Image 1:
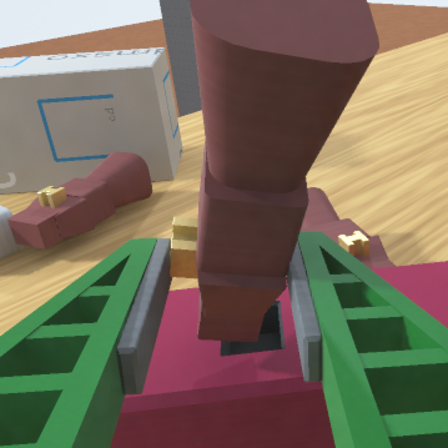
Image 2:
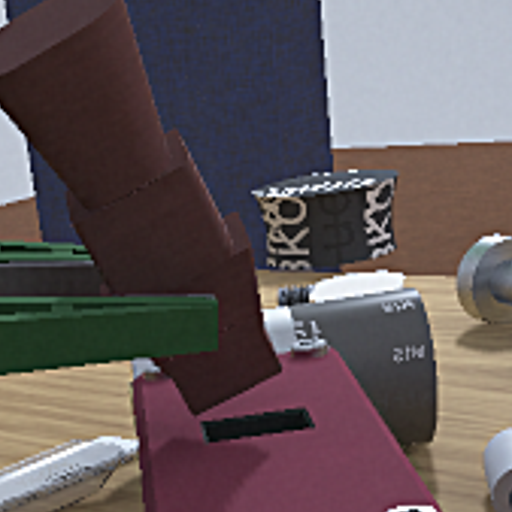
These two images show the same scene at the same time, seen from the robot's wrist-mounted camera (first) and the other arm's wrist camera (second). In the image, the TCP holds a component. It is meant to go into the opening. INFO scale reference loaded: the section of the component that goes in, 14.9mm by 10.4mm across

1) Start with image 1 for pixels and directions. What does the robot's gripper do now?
Swing the component's upper end 12.2° left and 21.5° farther from the camera, pivoting on its tip. Move the component 4 mm right and 2 mm farther from the camera. Then slide it straight in.
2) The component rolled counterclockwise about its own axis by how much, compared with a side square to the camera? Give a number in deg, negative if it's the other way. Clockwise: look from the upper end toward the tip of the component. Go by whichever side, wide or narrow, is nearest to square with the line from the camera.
8.5
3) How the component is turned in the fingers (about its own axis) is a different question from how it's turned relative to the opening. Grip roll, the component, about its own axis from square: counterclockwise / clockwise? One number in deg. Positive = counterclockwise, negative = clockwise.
-0.8
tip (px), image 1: (227, 308)
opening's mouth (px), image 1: (252, 326)
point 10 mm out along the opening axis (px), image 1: (246, 282)
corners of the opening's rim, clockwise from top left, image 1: (225, 308), (277, 302), (281, 347), (223, 354)
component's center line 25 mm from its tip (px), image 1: (245, 212)
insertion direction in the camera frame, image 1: [0.05, 0.86, 0.51]
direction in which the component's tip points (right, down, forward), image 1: [-0.24, 0.64, 0.73]
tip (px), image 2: (233, 379)
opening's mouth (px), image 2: (256, 424)
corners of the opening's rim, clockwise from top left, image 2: (204, 422), (302, 408), (311, 427), (208, 441)
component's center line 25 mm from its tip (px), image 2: (159, 241)
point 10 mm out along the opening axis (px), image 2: (249, 359)
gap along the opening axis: 6 mm
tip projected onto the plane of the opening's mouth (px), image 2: (237, 420)
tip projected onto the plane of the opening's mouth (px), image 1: (231, 336)
